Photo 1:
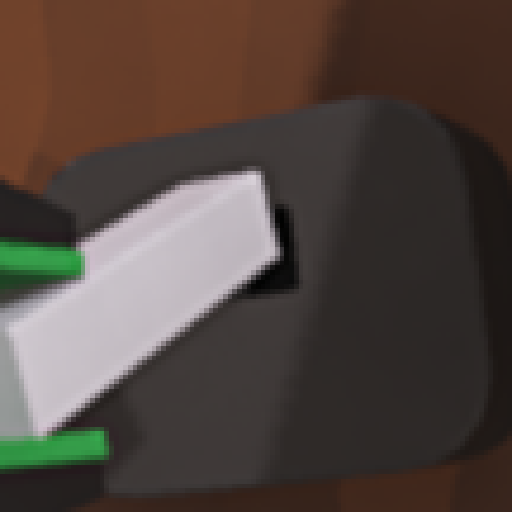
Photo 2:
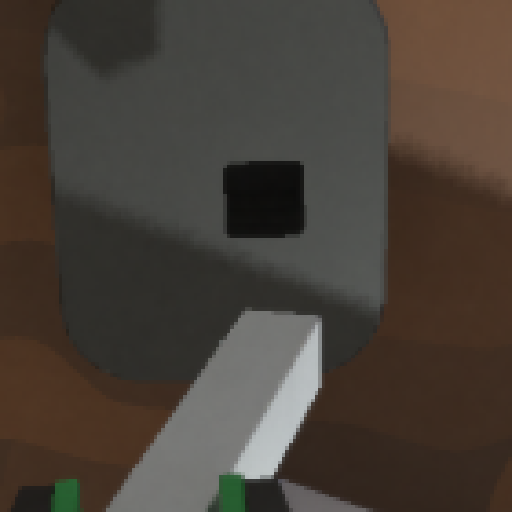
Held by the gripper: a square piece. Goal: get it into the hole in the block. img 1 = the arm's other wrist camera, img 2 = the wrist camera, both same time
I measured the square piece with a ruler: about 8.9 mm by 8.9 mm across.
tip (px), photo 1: (227, 222)
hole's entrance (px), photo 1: (254, 253)
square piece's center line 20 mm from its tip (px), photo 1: (153, 271)
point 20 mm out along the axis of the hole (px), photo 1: (186, 243)
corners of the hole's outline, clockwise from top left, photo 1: (208, 217), (290, 203), (301, 290), (219, 303)
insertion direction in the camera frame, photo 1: [0.47, 0.00, 0.88]
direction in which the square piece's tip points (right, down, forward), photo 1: [0.43, -0.29, 0.85]
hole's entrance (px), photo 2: (264, 199)
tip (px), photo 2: (281, 349)
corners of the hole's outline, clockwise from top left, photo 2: (223, 162), (304, 159), (304, 236), (225, 238)
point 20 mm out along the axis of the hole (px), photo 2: (272, 256)
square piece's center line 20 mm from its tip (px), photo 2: (235, 425)
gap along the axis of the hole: 28.1 mm
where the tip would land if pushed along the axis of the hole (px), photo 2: (268, 258)
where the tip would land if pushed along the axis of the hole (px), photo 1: (319, 238)
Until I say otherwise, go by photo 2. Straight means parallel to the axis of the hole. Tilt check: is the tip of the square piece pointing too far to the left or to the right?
right
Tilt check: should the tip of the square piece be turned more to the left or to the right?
left
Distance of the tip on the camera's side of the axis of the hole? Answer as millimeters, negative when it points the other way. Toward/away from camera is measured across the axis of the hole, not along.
-8.0
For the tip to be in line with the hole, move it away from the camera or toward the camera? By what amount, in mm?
8.0 mm toward
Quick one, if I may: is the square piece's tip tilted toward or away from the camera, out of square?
Away
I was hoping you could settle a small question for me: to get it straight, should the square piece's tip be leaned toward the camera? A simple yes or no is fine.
Yes
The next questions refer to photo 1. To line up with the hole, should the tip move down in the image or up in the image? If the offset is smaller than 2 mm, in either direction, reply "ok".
down
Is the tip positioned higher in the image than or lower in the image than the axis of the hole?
higher
